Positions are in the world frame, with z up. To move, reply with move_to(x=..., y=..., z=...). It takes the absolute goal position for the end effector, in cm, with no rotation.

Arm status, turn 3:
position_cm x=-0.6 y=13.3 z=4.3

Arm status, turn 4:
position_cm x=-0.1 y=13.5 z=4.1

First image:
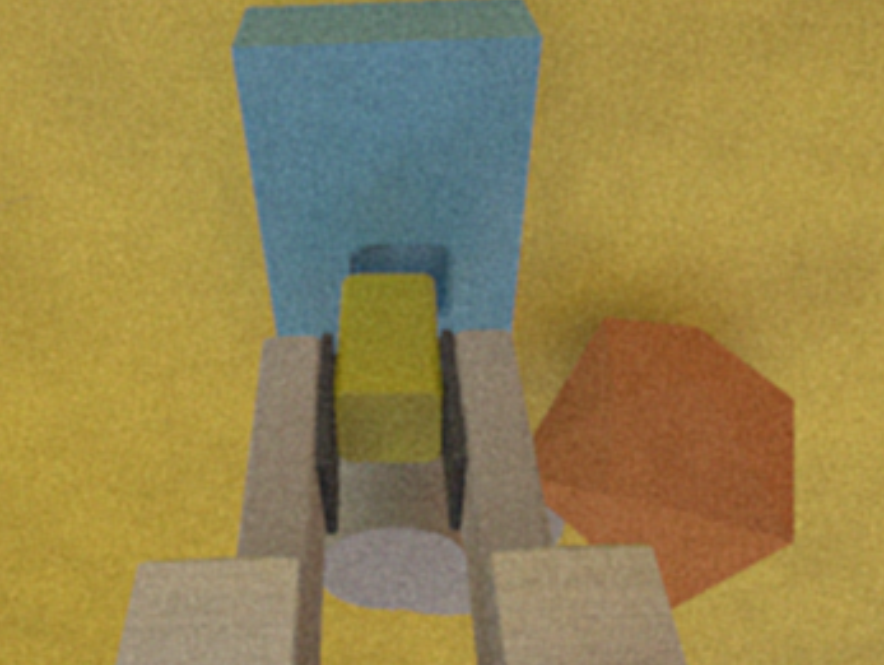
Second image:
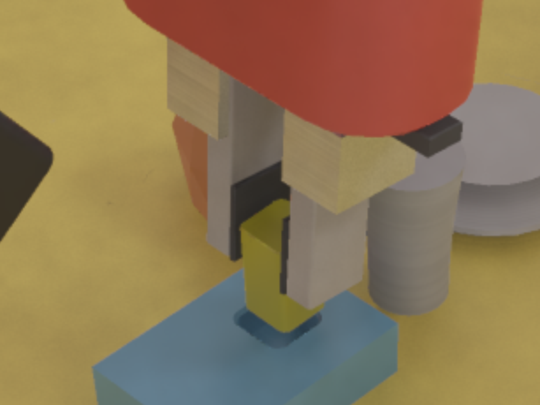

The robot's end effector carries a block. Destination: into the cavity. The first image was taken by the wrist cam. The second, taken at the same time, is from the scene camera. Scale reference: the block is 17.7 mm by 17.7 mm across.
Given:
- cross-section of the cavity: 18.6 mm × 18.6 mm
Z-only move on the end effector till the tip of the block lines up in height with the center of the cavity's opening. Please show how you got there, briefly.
Now at x=-0.1 y=13.5 z=4.1
Move by x=0.0 y=0.0 z=-0.6
x: -0.1 + 0.0 = -0.1
y: 13.5 + 0.0 = 13.5
z: 4.1 - 0.6 = 3.5
=> move_to(x=-0.1, y=13.5, z=3.5)

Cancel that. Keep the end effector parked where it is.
move_to(x=-0.1, y=13.5, z=4.1)
